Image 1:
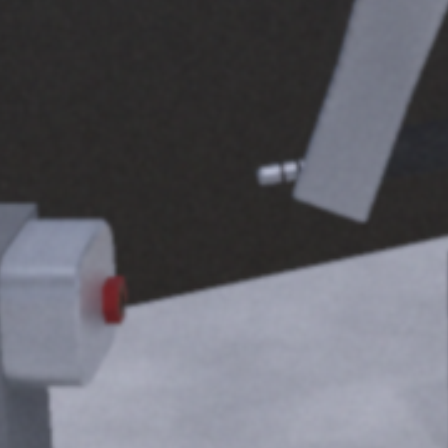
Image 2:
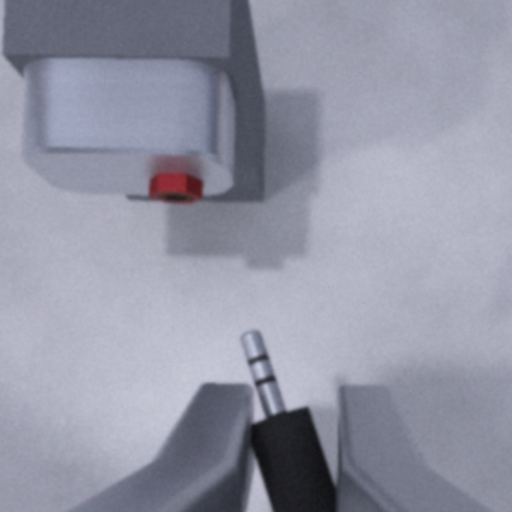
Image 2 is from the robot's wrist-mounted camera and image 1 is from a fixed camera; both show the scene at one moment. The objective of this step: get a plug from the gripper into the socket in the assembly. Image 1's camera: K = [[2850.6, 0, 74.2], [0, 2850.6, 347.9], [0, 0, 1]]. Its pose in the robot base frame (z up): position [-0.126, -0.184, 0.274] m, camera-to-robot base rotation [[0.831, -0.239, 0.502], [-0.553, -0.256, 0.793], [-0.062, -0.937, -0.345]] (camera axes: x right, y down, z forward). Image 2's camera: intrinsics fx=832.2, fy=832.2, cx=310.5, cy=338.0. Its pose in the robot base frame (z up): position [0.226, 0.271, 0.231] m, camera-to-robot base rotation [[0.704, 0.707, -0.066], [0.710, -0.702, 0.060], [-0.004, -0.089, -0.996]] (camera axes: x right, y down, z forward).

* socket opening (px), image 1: [122, 301]
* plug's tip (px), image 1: [259, 176]
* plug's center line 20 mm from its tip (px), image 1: [353, 160]
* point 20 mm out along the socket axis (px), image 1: [217, 302]
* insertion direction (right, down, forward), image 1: [-0.98, -0.01, 0.21]
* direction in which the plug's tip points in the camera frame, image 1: [-0.98, 0.18, -0.07]
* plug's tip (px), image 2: [249, 332]
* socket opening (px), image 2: [175, 197]
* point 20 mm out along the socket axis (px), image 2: [172, 304]
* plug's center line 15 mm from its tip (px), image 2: [279, 423]
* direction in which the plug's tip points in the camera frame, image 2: [-0.32, -0.93, 0.16]
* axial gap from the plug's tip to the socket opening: 27.2 mm
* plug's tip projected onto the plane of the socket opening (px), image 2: [252, 163]
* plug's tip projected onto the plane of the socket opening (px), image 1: [130, 176]
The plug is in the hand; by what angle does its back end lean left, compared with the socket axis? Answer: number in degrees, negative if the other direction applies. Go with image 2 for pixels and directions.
-19
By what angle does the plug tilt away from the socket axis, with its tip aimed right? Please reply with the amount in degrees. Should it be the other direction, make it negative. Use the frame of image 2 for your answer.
-19
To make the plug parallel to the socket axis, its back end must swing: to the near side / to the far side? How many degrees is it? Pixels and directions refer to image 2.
far side, 7°
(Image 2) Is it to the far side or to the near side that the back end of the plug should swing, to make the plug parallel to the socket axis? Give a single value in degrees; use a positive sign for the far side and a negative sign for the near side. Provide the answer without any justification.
7
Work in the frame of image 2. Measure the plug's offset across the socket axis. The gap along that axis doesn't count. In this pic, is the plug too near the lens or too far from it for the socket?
Too near
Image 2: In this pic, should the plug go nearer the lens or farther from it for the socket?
Farther
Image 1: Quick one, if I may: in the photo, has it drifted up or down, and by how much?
Up, 26.0 mm
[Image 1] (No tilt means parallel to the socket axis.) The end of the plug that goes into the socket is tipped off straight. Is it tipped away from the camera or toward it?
toward
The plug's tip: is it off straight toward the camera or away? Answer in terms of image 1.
Toward, by 17°.
